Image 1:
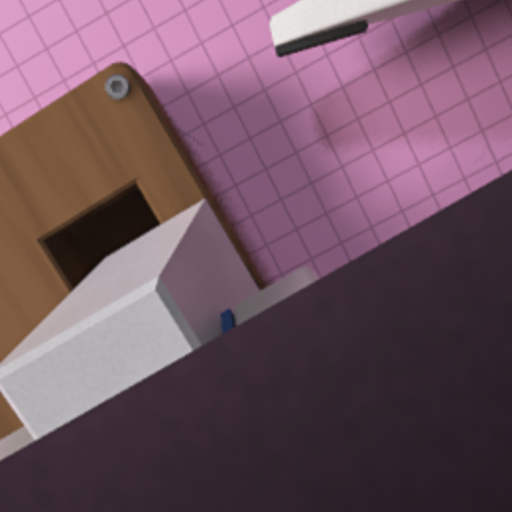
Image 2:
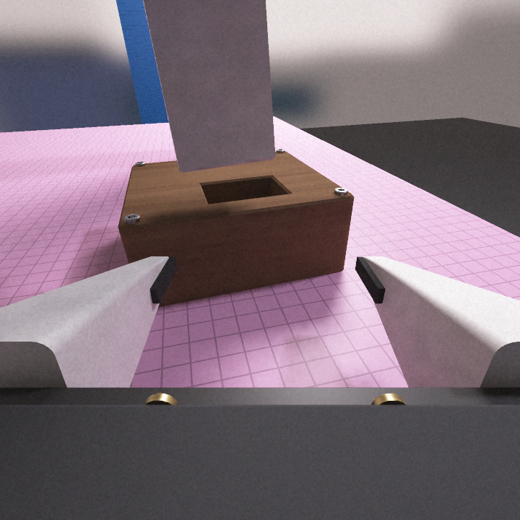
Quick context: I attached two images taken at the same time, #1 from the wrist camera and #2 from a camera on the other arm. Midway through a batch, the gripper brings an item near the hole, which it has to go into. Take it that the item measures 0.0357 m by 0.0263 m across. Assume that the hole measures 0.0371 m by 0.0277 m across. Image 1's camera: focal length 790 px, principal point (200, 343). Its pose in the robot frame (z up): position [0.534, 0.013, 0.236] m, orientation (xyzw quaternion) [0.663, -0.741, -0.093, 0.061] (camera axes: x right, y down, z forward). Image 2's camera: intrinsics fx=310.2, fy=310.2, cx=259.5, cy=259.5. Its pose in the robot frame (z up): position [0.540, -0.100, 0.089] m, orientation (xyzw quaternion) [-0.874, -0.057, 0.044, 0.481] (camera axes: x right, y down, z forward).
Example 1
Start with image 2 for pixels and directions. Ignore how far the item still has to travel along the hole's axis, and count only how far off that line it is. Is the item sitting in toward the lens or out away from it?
in

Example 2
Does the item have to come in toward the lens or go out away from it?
out

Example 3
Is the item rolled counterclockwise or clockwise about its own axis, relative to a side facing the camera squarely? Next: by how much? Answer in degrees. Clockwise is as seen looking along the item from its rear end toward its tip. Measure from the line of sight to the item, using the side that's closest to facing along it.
Counterclockwise, 8°

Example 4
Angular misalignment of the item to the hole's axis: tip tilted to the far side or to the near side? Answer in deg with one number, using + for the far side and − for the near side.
-4

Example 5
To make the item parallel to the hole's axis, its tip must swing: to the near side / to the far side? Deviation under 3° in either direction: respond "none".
Far side

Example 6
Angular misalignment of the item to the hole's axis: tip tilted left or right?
Right

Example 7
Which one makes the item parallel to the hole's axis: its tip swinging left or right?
Left

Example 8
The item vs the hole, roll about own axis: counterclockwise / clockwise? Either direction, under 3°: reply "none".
none

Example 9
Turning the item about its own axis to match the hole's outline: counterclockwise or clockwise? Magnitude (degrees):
0°
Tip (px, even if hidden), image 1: (196, 295)
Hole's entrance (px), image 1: (127, 276)
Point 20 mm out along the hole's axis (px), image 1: (117, 288)
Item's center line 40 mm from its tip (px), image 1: (178, 347)
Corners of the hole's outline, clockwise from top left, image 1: (41, 240), (135, 182), (213, 311), (120, 365)
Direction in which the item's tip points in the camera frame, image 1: [0.08, -0.30, 0.95]
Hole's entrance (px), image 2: (243, 188)
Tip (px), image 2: (223, 160)
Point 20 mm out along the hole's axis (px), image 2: (240, 144)
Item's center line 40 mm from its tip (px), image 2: (206, 39)
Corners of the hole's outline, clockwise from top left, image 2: (200, 183), (271, 175), (289, 193), (208, 203)
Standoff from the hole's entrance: 17 mm
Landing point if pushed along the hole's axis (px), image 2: (226, 201)
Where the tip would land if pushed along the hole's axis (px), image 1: (199, 284)

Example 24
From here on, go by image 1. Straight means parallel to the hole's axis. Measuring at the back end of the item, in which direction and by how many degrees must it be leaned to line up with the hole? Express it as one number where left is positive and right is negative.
-3°
